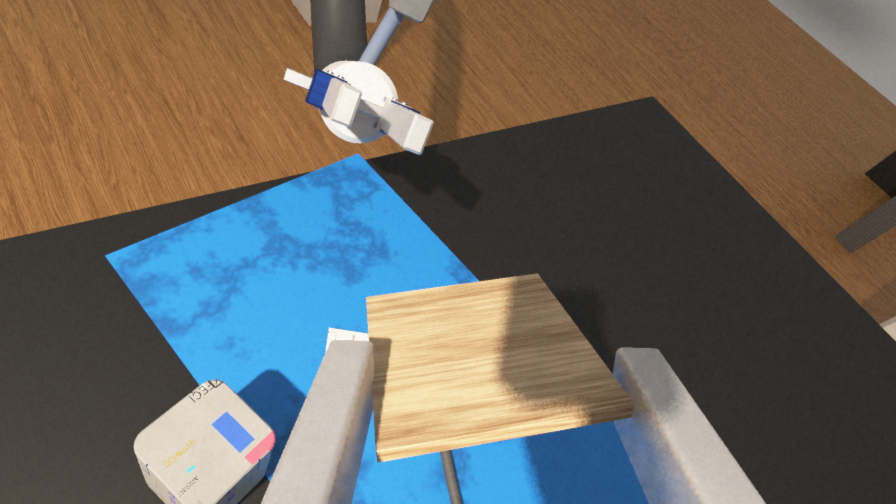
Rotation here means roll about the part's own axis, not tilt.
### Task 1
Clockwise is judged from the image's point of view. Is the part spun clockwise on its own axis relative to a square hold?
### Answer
No
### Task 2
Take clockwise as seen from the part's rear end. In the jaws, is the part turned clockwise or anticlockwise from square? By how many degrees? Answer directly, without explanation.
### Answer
Anticlockwise, 5°
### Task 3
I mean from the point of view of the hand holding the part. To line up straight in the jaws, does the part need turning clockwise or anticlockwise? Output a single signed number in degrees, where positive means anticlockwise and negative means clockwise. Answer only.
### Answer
-5
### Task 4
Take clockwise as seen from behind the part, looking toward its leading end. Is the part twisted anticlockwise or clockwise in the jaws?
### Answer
Anticlockwise
